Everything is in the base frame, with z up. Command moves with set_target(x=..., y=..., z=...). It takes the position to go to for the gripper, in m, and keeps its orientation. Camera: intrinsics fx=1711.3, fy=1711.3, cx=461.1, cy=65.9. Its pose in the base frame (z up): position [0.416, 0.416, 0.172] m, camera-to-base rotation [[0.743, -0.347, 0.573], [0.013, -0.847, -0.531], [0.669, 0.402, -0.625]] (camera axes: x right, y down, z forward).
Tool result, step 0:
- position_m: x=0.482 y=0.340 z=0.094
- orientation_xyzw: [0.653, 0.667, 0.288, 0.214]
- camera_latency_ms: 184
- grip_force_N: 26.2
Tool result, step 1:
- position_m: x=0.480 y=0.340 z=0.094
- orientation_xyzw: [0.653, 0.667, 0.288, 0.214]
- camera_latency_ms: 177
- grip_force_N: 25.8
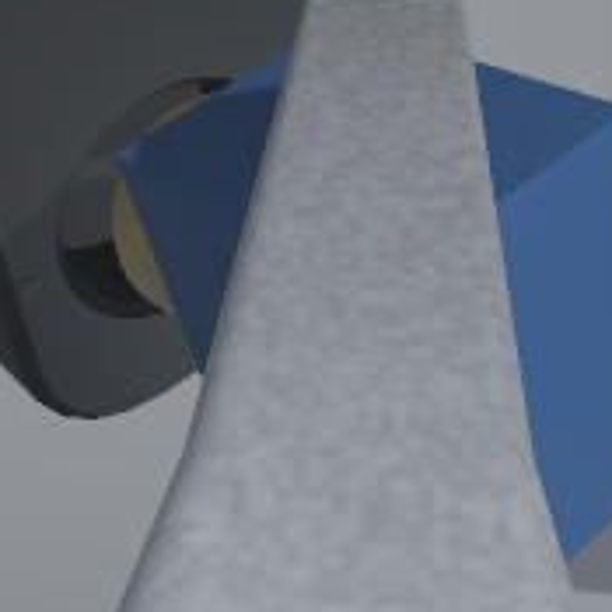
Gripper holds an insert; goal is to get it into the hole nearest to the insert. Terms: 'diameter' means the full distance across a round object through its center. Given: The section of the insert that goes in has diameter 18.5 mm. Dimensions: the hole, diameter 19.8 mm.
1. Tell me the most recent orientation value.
[0.653, 0.667, 0.288, 0.214]

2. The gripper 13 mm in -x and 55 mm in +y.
set_target(x=0.467, y=0.395, z=0.094)

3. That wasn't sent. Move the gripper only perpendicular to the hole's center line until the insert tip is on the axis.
set_target(x=0.478, y=0.340, z=0.094)

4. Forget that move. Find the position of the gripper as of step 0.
x=0.482 y=0.340 z=0.094
